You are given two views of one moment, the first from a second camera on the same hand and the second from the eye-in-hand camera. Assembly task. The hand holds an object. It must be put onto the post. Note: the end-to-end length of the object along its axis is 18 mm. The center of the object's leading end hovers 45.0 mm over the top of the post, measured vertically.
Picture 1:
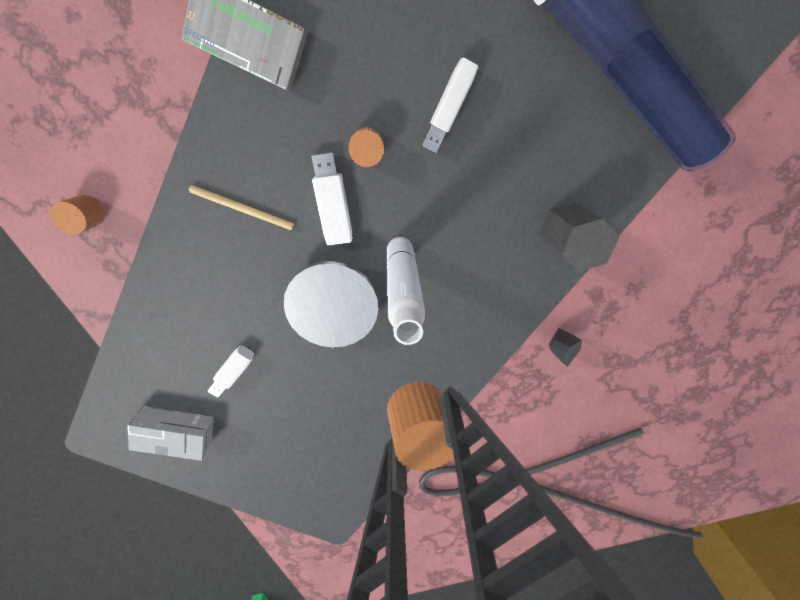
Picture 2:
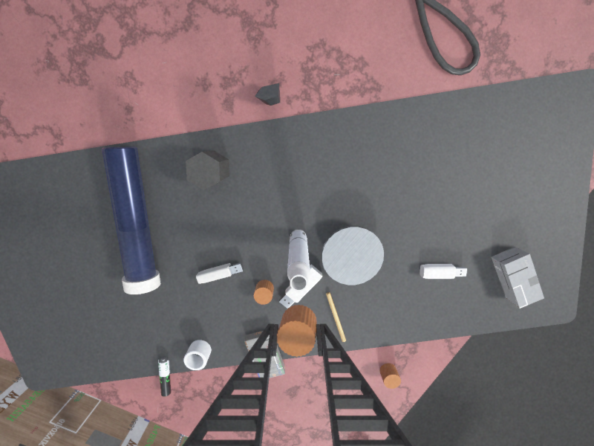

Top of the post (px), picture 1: [408, 332]
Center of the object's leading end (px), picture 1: [416, 405]
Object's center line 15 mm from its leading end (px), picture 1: [426, 439]
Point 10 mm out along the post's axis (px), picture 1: [409, 345]
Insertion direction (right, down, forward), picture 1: [-0.03, -0.46, 0.89]
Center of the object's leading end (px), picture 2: [299, 320]
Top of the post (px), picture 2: [298, 283]
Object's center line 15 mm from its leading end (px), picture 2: [296, 336]
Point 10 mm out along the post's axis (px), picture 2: [298, 290]
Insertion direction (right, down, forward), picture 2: [0.00, -0.27, 0.96]
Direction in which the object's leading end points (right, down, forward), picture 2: [0.10, -0.19, 0.98]
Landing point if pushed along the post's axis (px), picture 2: [298, 283]
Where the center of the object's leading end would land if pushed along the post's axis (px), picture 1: [408, 332]

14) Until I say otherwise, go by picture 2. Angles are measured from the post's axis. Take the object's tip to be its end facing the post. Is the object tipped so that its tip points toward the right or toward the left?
Its tip points toward the right.

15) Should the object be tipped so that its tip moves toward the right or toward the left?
Its tip should move toward the left.

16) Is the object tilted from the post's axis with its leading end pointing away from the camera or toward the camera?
Away

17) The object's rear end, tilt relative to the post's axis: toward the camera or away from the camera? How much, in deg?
Toward, 4.7 degrees

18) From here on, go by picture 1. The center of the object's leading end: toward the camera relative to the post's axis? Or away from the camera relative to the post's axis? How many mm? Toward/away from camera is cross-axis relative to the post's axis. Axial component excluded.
0.0 mm

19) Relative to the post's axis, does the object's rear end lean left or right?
Right

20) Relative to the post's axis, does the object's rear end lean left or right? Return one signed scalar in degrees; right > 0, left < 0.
7.2
